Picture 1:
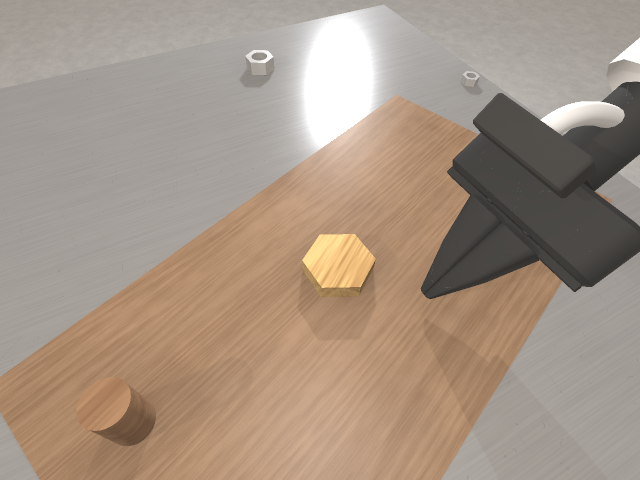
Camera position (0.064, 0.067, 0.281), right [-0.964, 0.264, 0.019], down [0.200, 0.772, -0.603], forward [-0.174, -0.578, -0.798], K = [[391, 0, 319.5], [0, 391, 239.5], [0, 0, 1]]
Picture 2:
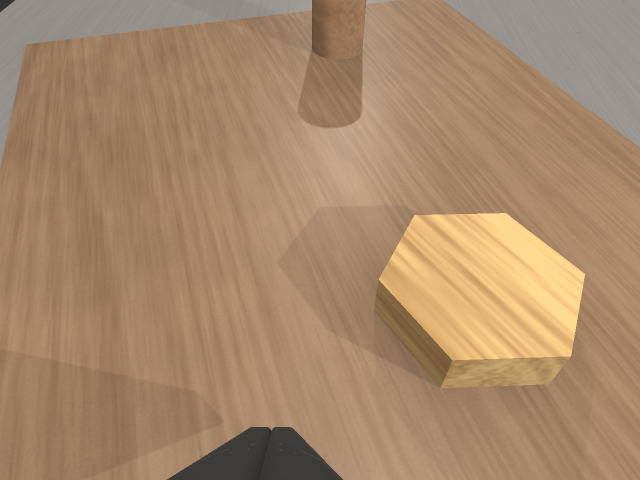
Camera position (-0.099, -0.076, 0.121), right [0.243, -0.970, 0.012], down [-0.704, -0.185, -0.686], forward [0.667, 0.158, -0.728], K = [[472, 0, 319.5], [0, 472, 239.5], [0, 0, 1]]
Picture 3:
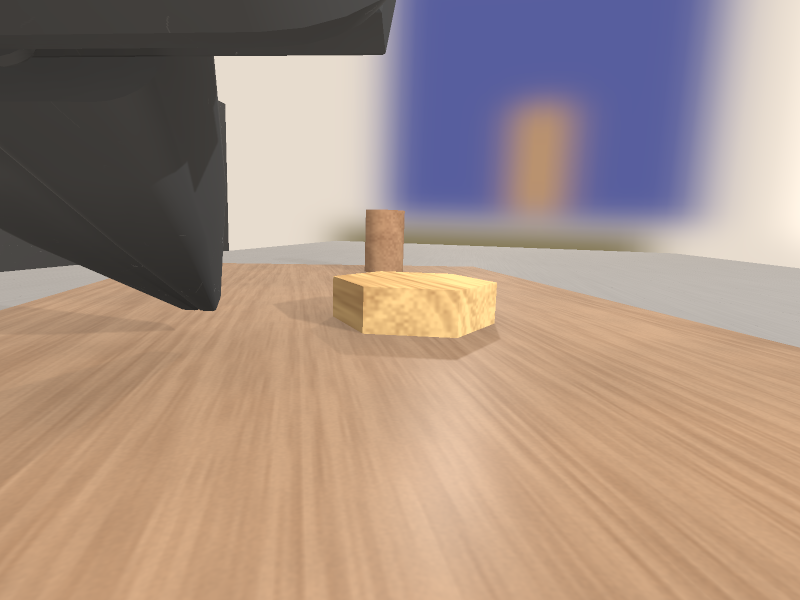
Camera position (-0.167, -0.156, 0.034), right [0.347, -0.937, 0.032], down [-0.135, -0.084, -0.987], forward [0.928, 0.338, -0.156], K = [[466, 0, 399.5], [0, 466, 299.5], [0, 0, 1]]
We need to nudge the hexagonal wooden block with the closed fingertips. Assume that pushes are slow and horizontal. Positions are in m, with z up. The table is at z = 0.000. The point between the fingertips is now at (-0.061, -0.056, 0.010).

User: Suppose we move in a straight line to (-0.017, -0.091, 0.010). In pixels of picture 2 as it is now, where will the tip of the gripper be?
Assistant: (437, 317)

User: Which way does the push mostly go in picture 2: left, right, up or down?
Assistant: right

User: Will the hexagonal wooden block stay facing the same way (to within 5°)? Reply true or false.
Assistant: true
